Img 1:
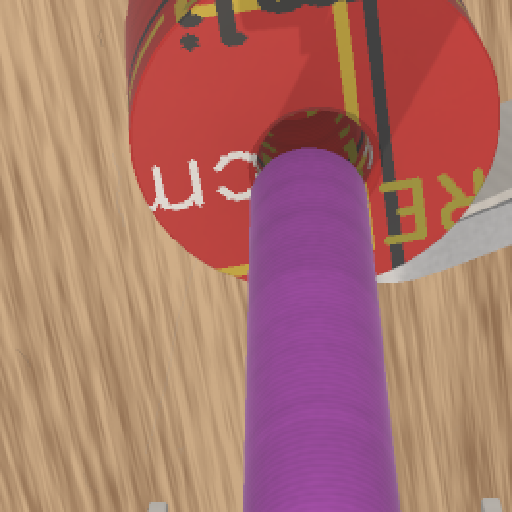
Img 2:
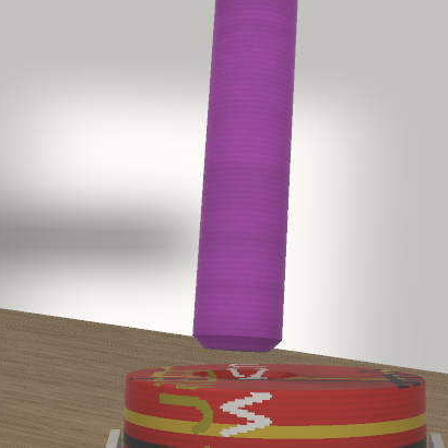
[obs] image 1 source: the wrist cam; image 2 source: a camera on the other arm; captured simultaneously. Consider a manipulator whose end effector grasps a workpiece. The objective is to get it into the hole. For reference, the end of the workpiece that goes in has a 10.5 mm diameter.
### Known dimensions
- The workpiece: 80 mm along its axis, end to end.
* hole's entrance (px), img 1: (315, 166)
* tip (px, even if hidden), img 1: (308, 192)
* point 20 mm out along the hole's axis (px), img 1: (346, 290)
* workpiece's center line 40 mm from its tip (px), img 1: (320, 479)
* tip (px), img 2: (236, 350)
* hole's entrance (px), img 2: (245, 374)
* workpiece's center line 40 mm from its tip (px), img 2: (255, 27)
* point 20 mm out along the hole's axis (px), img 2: (247, 200)
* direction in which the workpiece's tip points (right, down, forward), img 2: [-0.05, 0.97, -0.24]
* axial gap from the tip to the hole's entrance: 2.7 mm
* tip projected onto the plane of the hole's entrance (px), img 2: (236, 373)
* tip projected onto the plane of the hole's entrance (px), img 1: (305, 177)

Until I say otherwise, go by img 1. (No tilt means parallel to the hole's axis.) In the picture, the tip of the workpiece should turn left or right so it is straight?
left

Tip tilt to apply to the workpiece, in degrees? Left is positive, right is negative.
+5.3°

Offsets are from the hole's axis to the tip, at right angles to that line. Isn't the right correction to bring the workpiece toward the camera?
Yes

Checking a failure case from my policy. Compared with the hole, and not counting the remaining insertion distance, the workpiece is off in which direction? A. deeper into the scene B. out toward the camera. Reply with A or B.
A

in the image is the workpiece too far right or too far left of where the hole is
too far left

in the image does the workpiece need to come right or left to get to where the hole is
right

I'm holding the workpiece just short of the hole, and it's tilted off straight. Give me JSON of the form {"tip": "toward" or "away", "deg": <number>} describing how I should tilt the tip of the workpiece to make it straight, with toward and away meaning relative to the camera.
{"tip": "toward", "deg": 2.9}

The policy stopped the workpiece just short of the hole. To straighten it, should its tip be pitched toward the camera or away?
Its tip should be pitched toward the camera.

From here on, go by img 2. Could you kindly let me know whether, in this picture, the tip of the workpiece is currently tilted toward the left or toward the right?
The tip is tilted toward the left.
